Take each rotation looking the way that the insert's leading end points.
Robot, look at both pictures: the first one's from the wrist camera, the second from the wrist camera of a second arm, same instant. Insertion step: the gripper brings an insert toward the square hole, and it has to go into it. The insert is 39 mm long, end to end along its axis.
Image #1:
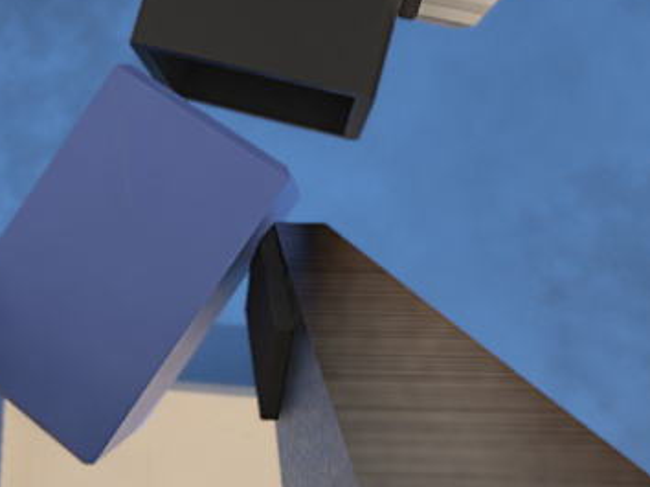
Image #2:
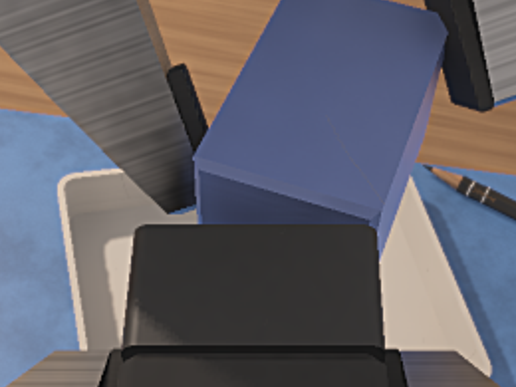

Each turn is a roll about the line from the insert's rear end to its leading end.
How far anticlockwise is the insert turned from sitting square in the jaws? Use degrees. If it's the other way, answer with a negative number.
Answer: +17
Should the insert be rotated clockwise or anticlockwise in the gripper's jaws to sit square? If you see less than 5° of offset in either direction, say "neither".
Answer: clockwise
